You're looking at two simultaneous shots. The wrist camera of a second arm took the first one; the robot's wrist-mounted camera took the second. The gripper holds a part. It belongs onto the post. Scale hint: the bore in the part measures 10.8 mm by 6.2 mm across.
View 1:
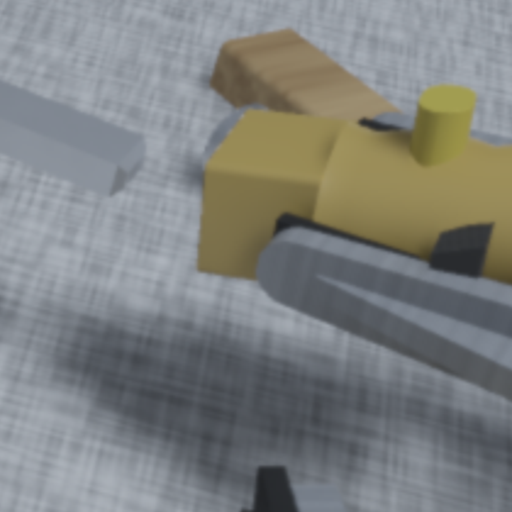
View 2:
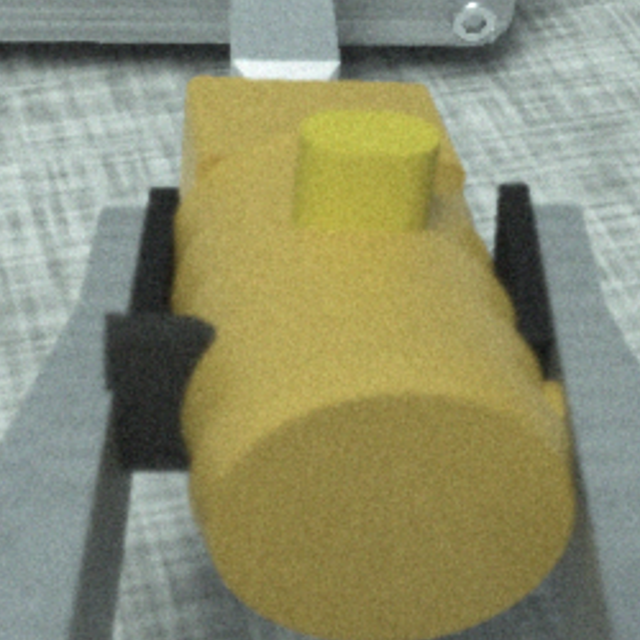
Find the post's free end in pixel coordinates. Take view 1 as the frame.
(135, 170)

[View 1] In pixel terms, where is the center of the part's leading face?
(221, 189)

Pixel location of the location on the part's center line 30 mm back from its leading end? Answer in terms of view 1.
(440, 219)

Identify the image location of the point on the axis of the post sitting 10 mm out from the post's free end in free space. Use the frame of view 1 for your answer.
(198, 195)

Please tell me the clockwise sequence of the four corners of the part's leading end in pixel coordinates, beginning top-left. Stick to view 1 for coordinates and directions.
(248, 105), (237, 213), (194, 275), (204, 163)

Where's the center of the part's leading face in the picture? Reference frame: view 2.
(300, 165)

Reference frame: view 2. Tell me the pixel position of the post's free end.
(285, 93)

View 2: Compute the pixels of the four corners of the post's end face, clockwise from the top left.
(248, 81), (325, 82), (323, 105), (246, 104)

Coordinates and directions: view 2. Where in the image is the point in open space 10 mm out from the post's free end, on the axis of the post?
(290, 160)

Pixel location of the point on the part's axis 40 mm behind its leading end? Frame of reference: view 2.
(367, 431)

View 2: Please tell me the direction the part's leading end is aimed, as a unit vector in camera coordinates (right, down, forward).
[-0.04, -0.53, 0.85]

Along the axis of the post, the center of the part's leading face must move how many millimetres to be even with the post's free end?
12.9 mm

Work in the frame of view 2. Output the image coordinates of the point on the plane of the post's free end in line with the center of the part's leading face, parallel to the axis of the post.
(293, 77)

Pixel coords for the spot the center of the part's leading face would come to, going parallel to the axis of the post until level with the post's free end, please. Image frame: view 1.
(139, 157)

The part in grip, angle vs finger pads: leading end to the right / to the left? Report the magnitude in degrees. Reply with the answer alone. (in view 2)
Left, 8°

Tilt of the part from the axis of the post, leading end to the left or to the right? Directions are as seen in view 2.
Left

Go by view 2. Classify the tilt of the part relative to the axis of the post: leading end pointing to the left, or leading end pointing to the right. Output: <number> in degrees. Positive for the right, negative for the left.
-4

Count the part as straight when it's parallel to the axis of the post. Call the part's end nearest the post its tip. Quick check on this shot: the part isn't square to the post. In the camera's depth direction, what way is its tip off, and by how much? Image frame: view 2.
Away from the camera, 13°

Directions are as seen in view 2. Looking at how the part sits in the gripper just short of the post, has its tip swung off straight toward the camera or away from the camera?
Its tip has swung 13° away from the camera.

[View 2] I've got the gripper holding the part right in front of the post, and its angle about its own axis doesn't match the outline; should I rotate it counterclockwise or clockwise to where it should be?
Rotate it 3° counterclockwise.

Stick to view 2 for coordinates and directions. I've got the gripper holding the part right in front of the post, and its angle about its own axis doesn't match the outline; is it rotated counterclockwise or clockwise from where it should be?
It's rotated 3° clockwise from where it should be.

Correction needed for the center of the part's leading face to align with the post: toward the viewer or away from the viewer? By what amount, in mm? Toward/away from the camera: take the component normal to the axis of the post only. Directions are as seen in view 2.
Away, 1.8 mm

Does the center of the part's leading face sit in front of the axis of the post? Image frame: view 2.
Yes

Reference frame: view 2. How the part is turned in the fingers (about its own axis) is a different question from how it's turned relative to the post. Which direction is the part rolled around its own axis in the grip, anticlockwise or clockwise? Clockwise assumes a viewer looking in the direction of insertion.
Clockwise

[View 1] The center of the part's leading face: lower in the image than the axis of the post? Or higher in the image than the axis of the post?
Higher

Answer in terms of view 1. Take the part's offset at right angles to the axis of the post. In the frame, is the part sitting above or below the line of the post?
Above
